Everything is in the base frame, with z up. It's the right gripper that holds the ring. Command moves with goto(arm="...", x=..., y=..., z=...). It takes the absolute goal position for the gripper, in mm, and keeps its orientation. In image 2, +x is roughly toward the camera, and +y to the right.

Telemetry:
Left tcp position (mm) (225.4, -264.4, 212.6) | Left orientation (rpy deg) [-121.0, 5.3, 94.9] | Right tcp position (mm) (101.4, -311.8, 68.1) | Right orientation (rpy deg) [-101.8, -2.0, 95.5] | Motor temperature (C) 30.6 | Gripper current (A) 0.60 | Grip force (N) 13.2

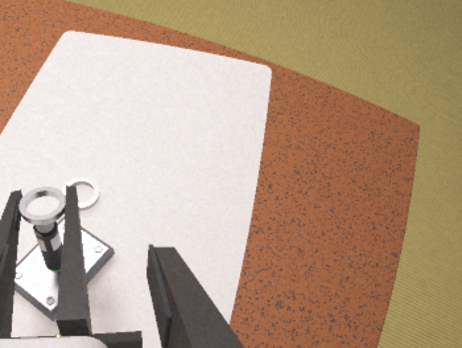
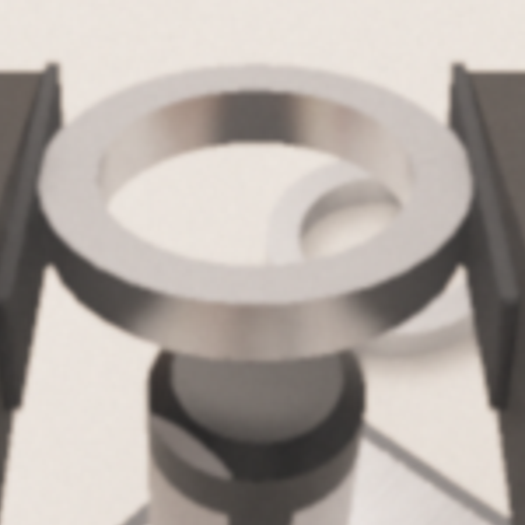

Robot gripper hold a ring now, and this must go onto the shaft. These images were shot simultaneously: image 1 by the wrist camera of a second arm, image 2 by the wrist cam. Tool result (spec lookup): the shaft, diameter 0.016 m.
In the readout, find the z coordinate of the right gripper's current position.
68.1 mm
